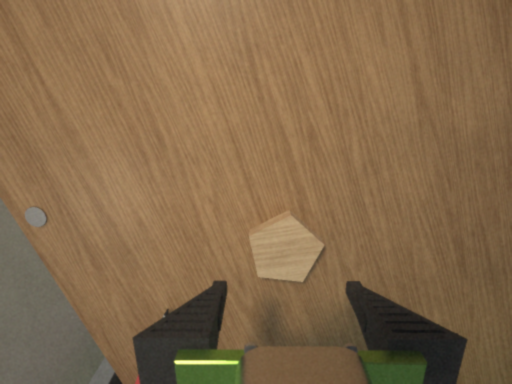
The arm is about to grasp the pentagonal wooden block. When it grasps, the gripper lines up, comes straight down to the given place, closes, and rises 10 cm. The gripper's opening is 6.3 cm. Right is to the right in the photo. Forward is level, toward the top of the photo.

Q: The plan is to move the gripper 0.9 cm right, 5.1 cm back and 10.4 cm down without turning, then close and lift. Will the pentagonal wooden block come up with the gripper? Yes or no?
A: Yes

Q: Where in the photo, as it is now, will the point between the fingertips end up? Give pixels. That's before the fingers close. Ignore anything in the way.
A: (284, 266)

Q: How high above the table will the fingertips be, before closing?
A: 0.7 cm
